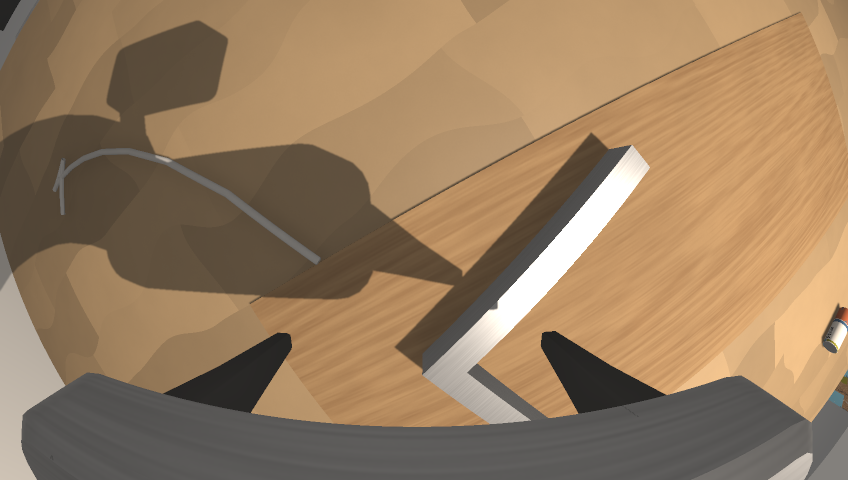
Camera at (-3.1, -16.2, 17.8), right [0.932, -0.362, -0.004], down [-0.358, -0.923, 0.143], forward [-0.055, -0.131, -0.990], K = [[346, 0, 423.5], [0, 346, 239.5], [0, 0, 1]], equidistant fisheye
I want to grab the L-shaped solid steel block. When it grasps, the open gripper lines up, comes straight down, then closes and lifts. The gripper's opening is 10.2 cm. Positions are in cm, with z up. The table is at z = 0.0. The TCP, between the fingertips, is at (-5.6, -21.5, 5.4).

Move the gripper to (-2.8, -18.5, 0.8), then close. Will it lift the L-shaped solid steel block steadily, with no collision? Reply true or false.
false

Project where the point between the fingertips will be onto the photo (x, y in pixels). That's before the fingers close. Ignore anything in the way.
(448, 232)
